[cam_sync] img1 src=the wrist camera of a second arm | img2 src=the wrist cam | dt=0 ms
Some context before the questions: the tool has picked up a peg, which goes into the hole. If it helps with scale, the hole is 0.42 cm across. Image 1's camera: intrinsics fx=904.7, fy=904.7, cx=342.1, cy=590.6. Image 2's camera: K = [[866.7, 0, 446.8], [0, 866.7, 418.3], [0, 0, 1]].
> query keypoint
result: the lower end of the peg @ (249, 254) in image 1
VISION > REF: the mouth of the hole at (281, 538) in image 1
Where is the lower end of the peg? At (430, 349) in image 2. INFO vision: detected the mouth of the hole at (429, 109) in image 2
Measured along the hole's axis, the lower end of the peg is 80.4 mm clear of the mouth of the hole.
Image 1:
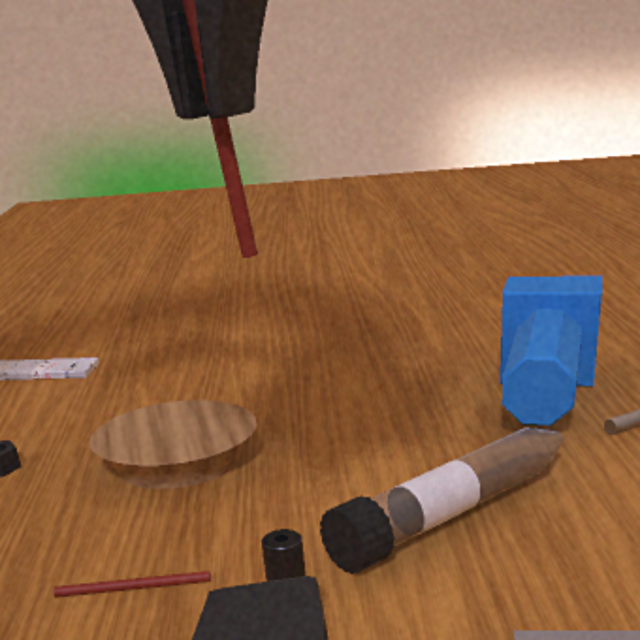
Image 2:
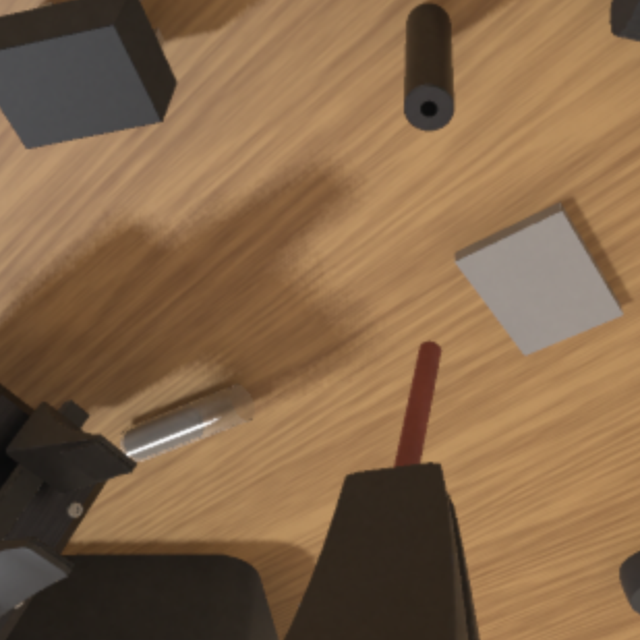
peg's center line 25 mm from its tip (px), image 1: (225, 146)
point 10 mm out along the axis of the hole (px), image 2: (429, 132)
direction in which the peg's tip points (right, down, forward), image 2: [0.13, -0.74, 0.67]
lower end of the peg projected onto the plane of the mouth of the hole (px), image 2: (429, 109)
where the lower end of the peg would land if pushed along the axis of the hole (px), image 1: (281, 538)

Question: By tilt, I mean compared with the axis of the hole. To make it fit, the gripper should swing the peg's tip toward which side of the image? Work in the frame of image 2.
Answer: Left

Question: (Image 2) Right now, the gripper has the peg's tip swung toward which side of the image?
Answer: Right

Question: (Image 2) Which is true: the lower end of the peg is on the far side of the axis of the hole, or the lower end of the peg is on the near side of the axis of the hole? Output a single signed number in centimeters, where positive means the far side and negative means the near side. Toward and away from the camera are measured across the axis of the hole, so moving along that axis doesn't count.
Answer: +0.01

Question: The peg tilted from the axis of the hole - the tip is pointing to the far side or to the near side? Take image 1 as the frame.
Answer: far side

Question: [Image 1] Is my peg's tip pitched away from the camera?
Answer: Yes.
